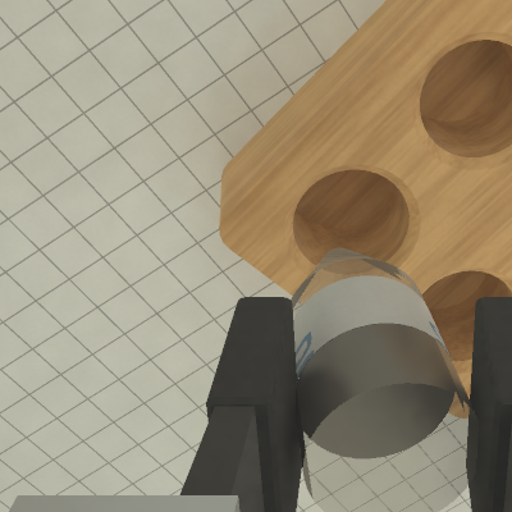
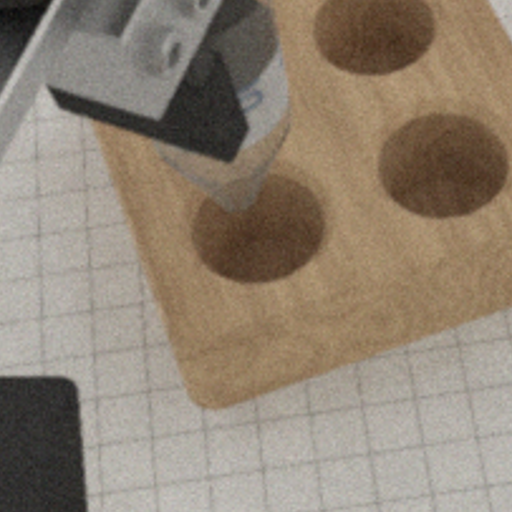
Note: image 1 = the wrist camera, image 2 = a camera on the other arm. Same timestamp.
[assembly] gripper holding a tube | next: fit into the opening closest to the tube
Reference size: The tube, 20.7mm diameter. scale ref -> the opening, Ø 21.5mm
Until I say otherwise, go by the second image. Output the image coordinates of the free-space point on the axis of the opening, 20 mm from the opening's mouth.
(242, 146)
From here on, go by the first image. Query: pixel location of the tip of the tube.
(338, 261)
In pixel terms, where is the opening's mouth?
(353, 228)
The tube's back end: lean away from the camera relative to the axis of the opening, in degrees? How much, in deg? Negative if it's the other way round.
-1
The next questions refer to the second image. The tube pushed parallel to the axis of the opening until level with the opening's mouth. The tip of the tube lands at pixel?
(246, 240)
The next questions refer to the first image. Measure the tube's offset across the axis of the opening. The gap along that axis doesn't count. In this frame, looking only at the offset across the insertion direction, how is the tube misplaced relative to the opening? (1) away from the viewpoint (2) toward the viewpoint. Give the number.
2
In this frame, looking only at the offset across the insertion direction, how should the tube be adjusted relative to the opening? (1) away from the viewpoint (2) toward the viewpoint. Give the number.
1
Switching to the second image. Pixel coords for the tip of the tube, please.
(237, 198)
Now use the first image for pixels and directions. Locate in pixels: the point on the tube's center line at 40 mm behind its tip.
(383, 416)
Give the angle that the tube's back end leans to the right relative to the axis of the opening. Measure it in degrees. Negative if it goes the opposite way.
2
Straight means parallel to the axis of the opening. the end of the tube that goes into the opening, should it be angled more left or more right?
right
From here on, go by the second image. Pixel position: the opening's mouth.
(257, 221)
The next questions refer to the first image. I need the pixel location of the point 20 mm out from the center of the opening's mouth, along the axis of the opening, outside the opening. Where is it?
(369, 285)
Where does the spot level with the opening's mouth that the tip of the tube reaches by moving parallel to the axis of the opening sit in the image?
(330, 229)
